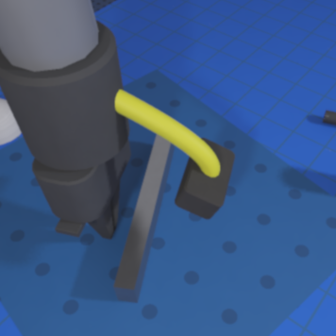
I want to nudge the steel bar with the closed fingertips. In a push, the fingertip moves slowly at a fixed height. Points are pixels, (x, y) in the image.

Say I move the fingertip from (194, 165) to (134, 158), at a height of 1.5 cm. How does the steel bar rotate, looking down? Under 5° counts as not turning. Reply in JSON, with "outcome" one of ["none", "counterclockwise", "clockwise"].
{"outcome": "counterclockwise"}
